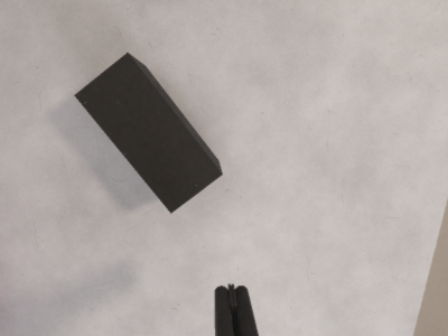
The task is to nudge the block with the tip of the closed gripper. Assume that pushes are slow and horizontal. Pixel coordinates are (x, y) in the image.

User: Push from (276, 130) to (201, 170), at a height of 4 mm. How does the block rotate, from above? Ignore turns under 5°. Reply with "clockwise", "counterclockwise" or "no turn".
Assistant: clockwise
